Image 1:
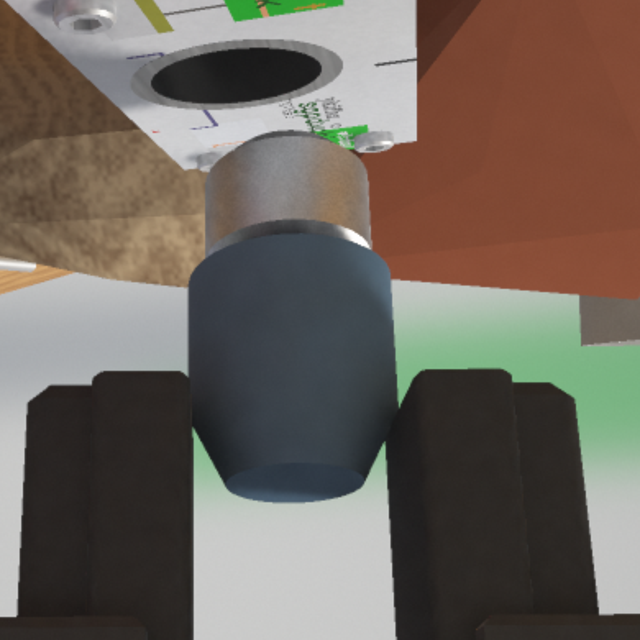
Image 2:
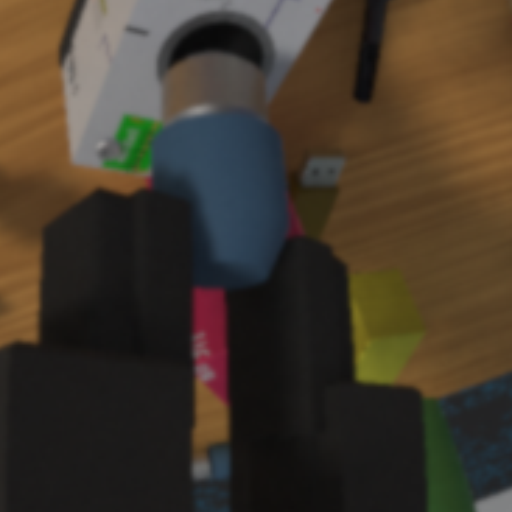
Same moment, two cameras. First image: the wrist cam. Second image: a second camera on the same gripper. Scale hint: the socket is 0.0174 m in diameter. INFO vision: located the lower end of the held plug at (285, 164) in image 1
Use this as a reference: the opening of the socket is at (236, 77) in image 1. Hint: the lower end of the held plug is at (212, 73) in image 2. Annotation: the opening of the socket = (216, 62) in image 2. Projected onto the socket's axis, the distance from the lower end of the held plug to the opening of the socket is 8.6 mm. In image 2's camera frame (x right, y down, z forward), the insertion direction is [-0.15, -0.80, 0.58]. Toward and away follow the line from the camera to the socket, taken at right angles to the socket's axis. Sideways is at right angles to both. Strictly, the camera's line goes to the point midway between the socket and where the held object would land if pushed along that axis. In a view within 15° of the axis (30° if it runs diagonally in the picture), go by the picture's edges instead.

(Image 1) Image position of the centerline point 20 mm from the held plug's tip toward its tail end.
(290, 340)

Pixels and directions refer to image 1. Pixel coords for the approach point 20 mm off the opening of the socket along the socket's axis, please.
(249, 276)

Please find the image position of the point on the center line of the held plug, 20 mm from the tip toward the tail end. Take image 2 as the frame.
(218, 182)

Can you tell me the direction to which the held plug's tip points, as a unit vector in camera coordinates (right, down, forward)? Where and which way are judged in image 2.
[0.00, -0.96, 0.28]

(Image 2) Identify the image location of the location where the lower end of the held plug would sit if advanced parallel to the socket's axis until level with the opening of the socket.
(201, 45)

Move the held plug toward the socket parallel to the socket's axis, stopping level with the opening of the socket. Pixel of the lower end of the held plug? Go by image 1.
(279, 79)

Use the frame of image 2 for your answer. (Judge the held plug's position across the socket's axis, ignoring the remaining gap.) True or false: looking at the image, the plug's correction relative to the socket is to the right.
True

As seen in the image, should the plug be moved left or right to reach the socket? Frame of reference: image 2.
Right

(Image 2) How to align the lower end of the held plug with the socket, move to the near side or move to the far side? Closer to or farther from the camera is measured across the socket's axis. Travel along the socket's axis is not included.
Far side

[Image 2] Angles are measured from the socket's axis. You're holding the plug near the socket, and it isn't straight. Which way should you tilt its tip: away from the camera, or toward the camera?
away

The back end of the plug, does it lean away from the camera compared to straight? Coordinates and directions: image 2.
Yes

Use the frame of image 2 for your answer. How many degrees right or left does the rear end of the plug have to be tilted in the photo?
14.6° right.

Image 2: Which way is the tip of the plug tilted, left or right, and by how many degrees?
Right, 14.6 degrees

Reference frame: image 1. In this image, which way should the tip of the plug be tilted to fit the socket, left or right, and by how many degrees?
Left, 2.2 degrees
